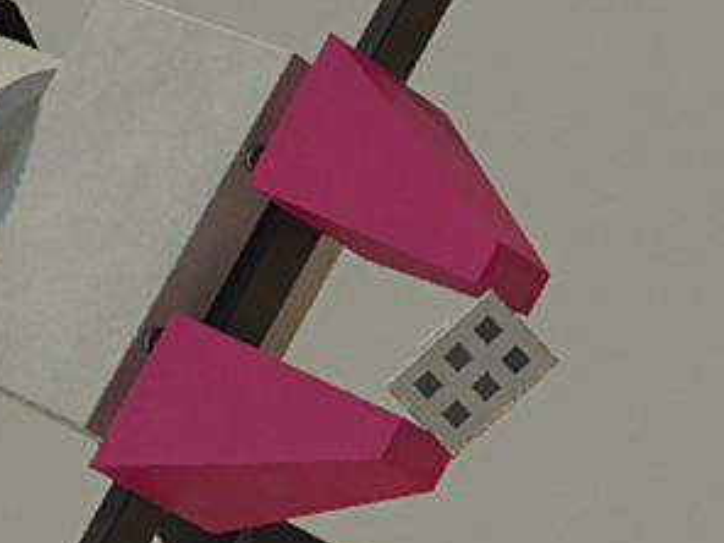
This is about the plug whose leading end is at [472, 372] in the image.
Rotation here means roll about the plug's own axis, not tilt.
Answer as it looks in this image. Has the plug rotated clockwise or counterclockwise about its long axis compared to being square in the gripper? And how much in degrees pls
19 degrees clockwise

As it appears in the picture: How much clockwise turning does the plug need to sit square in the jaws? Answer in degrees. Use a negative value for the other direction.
-19

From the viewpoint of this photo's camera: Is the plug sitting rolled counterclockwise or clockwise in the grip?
Clockwise

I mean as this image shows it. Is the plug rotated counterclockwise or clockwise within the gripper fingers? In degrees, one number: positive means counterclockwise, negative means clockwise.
-19
